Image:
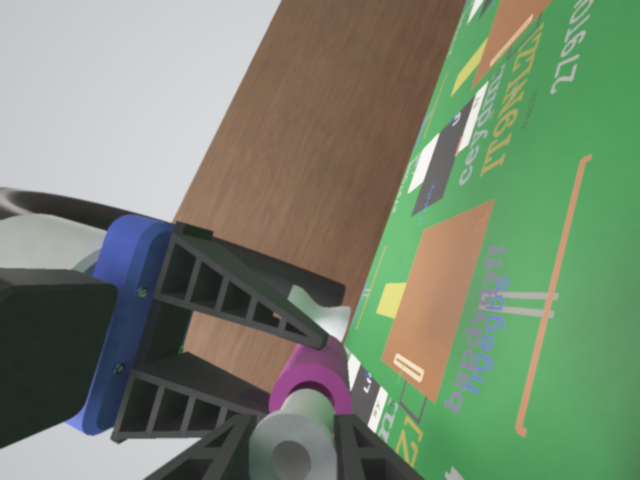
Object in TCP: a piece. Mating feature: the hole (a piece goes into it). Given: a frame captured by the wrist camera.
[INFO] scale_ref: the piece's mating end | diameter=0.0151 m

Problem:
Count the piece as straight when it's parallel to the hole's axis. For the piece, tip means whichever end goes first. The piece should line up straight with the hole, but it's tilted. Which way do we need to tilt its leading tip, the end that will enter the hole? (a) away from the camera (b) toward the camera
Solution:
a
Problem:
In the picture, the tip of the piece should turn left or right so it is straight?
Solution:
left
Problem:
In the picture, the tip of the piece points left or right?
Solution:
right
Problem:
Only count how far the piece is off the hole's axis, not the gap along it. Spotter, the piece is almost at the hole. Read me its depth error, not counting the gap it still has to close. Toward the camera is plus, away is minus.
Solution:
+7.2 mm
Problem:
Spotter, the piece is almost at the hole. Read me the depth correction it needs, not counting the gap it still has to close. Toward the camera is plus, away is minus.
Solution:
-7.2 mm
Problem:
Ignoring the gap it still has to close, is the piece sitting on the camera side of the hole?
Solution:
Yes
